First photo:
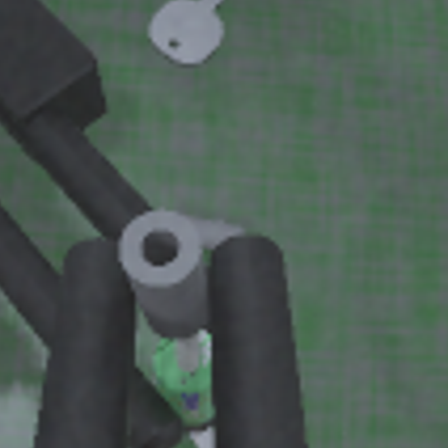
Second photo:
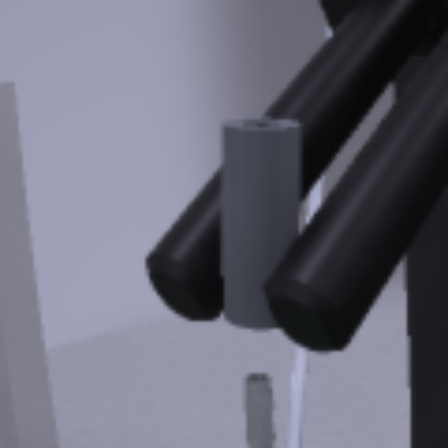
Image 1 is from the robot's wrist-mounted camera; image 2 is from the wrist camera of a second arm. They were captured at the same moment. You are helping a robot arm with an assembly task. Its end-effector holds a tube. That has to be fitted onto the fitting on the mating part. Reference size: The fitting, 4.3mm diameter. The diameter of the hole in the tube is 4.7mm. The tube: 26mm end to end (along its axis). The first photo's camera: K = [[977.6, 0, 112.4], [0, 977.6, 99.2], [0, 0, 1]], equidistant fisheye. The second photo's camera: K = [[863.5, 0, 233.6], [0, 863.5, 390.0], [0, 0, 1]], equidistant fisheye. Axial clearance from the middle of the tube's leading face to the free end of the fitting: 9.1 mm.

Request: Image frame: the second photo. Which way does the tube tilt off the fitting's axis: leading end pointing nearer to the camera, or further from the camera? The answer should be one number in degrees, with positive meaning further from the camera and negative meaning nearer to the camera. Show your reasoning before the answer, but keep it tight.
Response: If it were straight, the tube would be seen about 70° from end-on
It's seen about 69° from end-on
Its rear end leans 70 - 69 = 1° nearer to the camera, so its leading end points further from the camera
Answer: +1
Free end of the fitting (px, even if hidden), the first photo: [186, 326]
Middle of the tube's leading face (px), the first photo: [177, 308]
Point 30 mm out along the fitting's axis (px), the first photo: [181, 255]
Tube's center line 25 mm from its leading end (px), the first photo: [160, 249]
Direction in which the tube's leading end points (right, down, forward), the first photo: [0.14, 0.48, 0.87]
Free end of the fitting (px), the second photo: [257, 378]
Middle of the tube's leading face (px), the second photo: [260, 317]
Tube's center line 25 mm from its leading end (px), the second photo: [261, 128]
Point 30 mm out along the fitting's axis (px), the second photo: [244, 160]
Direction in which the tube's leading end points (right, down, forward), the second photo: [0.00, 0.90, 0.43]
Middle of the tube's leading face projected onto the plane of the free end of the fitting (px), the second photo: [263, 379]
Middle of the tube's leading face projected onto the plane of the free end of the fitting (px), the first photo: [179, 327]
